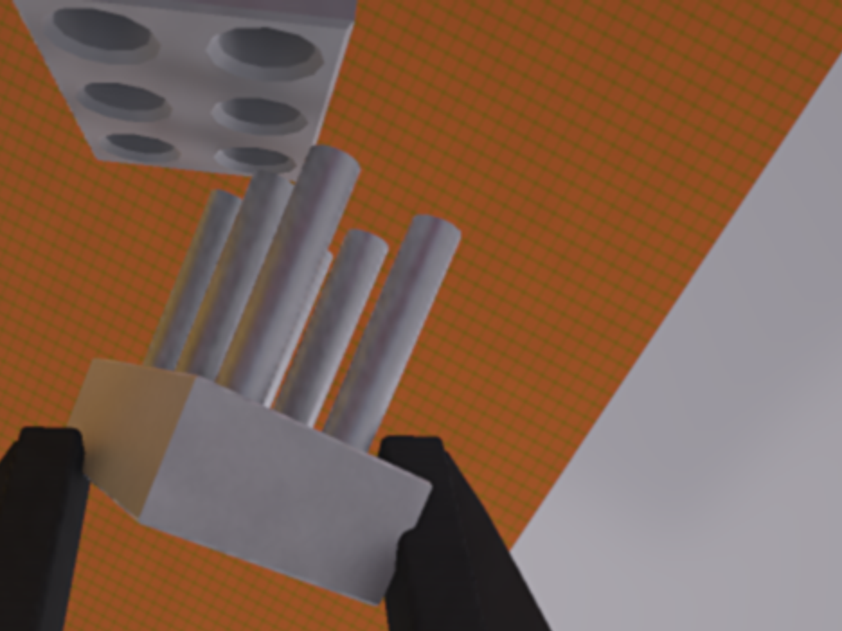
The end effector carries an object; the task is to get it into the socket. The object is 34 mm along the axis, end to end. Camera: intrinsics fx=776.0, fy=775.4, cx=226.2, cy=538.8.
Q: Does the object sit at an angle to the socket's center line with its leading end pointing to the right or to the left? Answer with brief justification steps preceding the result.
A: Leading end at [322, 212]
30 mm back along its center line: [211, 481]
If it were straight, that would be at [288, 500]
The difference has a component of 79.4 px to the left
At about 9.26 px/mm, that's 79.4 / 9.26 = 8.6 mm
Its tail end leans asin(8.6 / 30) = 17° that way, so its leading end points to the right
Answer: right
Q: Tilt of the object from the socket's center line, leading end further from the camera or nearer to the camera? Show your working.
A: If it were straight, the object would be seen about 76° from end-on
It's seen about 72° from end-on
Its tail end leans 76 - 72 = 4° nearer to the camera, so its leading end points further from the camera
Answer: further
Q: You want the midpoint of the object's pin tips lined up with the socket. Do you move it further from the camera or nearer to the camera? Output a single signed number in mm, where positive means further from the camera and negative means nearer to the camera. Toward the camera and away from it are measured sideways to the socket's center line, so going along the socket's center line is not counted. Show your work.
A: Leading end at [322, 212], socket at [191, 110]
Gap along the axis ≈ 4.6 mm
Pushed straight in, it lands at [328, 165]
Its miss has a component of 39.7 px further from the camera
Scale that way ≈ 3.68 px/mm
Offset = 39.7 / 3.68 = 10.8 mm
Answer: -10.8
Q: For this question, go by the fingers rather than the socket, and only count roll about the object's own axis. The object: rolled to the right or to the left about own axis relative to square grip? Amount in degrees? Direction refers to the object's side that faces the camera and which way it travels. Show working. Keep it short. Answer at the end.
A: Across its leading end, its midline runs from [261, 174] to [379, 247]
Square in the fingers, that would run from [254, 182] to [390, 241]
So it's rolled about 24° to the right
Answer: right, 24°
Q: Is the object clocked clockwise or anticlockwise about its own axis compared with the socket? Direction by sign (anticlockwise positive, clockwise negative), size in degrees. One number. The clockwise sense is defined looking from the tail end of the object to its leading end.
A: -23
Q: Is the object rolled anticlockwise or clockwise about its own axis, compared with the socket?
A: clockwise
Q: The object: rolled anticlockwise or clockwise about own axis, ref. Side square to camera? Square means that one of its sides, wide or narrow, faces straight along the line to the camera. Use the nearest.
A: clockwise
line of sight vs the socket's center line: 71°
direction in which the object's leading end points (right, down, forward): [0.38, -0.92, -0.10]
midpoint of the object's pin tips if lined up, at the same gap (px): [186, 165]
